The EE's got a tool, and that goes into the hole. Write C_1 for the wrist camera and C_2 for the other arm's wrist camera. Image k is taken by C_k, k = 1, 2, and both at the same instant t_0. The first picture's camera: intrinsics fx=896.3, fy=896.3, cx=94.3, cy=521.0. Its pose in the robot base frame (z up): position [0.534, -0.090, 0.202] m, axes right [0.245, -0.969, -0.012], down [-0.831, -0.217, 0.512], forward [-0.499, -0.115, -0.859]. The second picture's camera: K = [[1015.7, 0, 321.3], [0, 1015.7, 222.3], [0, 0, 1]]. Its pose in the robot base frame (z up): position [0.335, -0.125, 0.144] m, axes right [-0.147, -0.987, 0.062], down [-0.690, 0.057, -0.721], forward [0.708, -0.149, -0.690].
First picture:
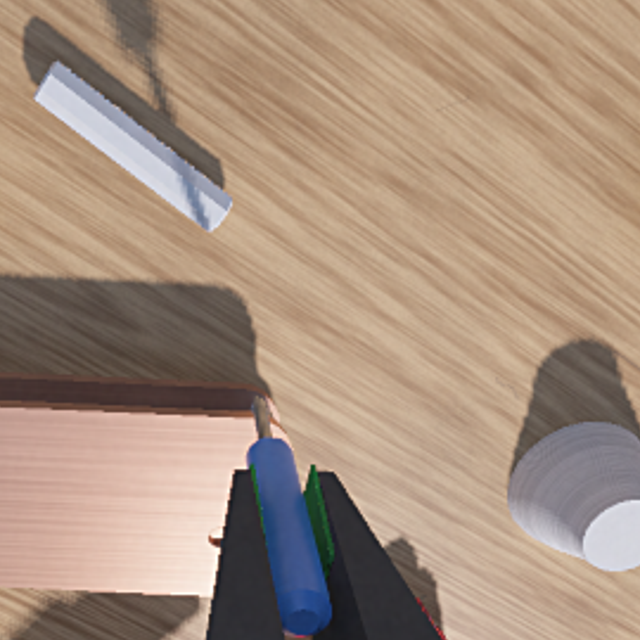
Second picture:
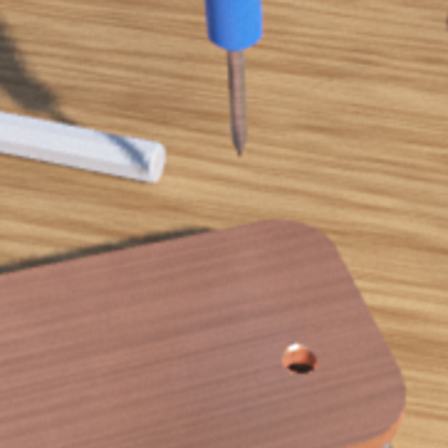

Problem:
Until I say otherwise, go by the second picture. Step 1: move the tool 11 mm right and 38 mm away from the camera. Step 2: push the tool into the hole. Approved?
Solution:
No. That move goes the wrong way. Swing the tool's back end 2° right and 3° away from the camera, pivoting on its tip. Move the tool 11 mm right and 38 mm towards the camera. Then guide it straight in.
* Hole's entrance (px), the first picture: x=219, y=537
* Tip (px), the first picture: x=256, y=396
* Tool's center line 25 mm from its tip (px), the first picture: x=268, y=454
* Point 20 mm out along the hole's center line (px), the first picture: x=229, y=585
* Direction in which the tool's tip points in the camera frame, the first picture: [0.07, -0.54, 0.84]
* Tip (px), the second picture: x=240, y=156
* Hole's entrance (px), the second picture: x=300, y=359
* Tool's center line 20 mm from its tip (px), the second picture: x=235, y=65
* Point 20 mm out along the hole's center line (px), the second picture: x=307, y=270
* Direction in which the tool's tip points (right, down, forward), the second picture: [-0.03, 0.68, 0.73]
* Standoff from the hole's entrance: 8 mm
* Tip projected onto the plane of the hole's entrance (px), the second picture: x=239, y=191
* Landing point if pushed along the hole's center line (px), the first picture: x=251, y=381
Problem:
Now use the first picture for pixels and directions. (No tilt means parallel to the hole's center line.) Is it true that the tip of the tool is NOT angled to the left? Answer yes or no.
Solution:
yes
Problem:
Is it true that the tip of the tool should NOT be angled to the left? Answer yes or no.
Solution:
no
